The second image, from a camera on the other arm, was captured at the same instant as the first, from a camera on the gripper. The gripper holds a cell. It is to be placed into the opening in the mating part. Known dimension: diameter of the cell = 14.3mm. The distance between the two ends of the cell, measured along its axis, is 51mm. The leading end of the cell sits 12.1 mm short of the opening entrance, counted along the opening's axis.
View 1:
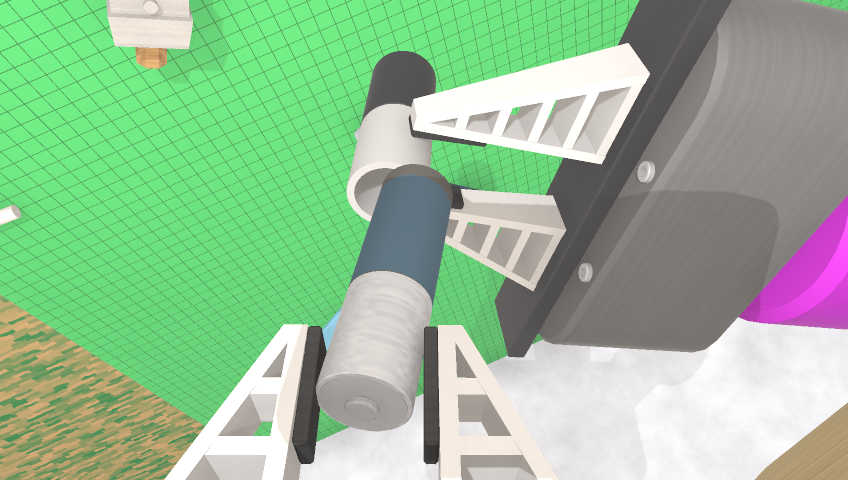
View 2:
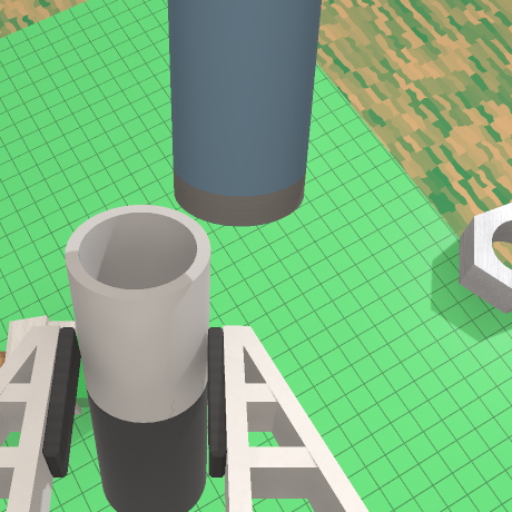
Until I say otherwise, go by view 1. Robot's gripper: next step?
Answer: Swing the cell's tail end 5.8° right, pivoting on its tip. Shift the cell 6 mm left and 11 mm away from the camera. Then guide it straight in.
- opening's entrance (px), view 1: [387, 195]
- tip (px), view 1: [417, 192]
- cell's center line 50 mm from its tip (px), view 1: [362, 405]
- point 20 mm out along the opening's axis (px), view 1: [378, 256]
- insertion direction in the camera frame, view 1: [0.05, -0.67, 0.74]
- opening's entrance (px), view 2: [138, 248]
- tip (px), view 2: [238, 193]
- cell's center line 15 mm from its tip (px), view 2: [242, 61]
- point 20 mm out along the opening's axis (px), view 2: [128, 108]
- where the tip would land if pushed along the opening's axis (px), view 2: [234, 274]
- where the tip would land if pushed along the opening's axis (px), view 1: [420, 157]
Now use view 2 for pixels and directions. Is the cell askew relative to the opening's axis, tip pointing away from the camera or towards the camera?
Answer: towards
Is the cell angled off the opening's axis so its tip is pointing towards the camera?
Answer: yes
